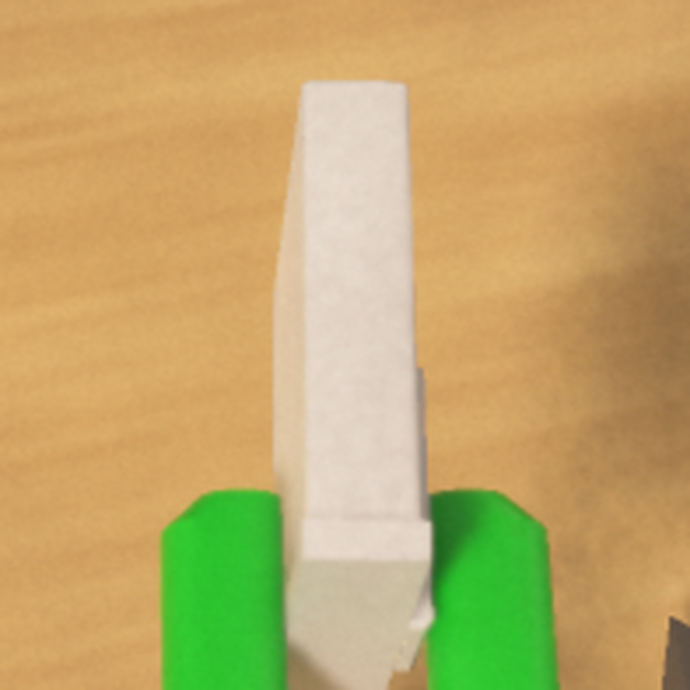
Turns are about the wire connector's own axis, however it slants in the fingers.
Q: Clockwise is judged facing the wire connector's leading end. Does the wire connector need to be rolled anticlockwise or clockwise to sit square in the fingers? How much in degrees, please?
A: 0°
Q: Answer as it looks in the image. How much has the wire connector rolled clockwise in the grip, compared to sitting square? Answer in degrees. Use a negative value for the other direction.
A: 0
